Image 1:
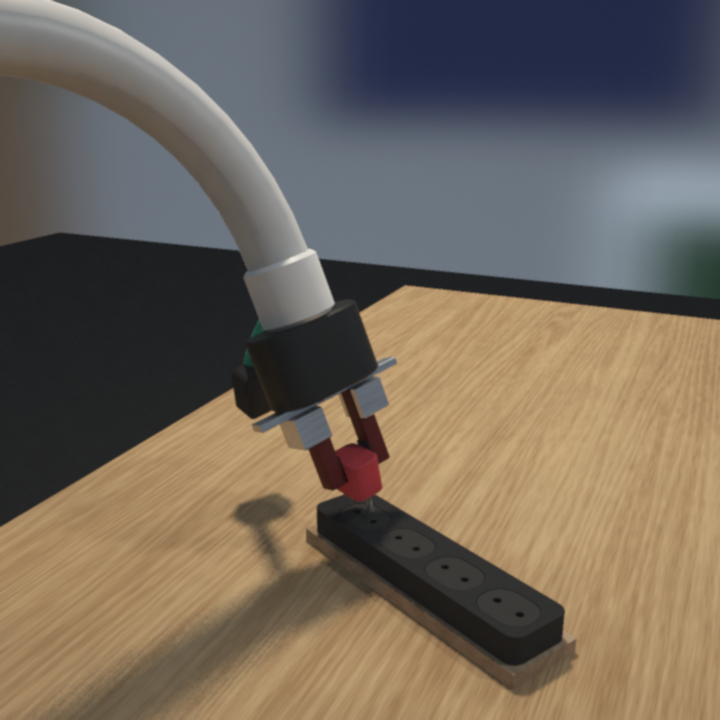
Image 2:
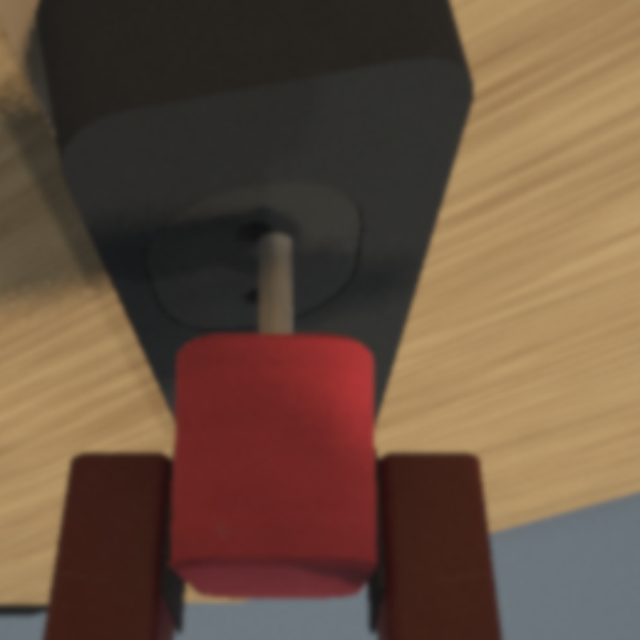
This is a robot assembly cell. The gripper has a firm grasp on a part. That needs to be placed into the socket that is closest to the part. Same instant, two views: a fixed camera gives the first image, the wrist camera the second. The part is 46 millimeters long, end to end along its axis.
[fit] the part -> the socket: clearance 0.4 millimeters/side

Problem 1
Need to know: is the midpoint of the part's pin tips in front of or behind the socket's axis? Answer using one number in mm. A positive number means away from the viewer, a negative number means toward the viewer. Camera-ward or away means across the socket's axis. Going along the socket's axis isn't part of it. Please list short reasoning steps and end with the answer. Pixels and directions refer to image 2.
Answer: Image 2: tip at [277, 274], socket at [256, 267]
Image 1: tip at [362, 506], socket at [365, 516]
Let g be the gap along the axis, d the offset away from image 2's camera, and s the offset to the right in image 2
s ≈ 2.9 mm
In image 2 it looks 1.6 mm out along the axis: 0.88 g + 0.48 d - 0.01 s = 1.6
In image 1 it looks 7.4 mm out along the axis: 0.88 g - 0.36 d + 0.33 s = 7.4
Solving: g = 5.0 mm, d = -5.7 mm
So: -5.7
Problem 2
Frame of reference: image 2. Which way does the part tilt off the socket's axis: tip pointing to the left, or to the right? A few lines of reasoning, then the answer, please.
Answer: Tip at [277, 274]
30 mm back along its center line: [276, 473]
If it were straight, that would be at [320, 469]
The difference has a component of 43.9 px to the left
At about 7.16 px/mm, that's 43.9 / 7.16 = 6.1 mm
Its back end leans asin(6.1 / 30) = 12° that way, so its tip points to the right
So: right
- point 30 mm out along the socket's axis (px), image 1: [365, 480]
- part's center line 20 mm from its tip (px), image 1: [358, 484]
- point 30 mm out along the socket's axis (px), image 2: [296, 450]
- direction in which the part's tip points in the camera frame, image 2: [0.00, -0.98, 0.20]
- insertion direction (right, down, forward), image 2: [-0.21, -0.96, 0.18]
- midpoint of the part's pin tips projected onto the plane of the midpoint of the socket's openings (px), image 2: [270, 243]
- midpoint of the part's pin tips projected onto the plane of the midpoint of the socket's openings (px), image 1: [362, 512]
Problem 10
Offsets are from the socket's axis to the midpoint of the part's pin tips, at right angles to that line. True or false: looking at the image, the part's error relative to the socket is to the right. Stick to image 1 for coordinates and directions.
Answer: False
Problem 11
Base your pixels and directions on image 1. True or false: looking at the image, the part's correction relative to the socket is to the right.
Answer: True
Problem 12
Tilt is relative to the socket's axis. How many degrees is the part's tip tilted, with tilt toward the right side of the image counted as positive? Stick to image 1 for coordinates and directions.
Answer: 10°
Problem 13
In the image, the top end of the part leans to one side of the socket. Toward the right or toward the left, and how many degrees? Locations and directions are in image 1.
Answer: Toward the left, 10°
